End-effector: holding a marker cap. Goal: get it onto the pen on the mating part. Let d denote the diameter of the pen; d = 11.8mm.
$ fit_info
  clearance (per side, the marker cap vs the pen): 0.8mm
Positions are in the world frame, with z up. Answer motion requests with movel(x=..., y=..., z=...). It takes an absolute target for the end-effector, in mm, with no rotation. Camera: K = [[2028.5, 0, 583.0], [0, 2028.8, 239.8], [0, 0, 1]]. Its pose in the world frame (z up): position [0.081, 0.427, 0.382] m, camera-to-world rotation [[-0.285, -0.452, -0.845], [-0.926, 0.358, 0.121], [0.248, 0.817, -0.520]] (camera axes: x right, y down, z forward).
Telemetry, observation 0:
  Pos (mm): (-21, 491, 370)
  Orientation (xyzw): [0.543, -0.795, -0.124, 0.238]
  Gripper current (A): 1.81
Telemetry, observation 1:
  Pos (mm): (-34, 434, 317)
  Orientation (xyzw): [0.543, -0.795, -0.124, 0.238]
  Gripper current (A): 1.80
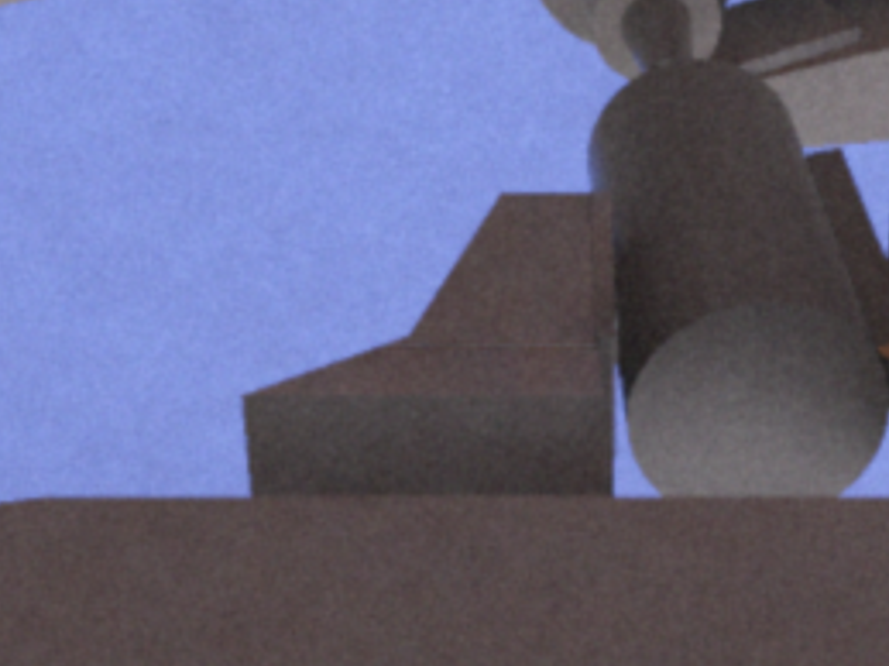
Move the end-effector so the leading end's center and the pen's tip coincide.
movel(x=-38, y=434, z=307)
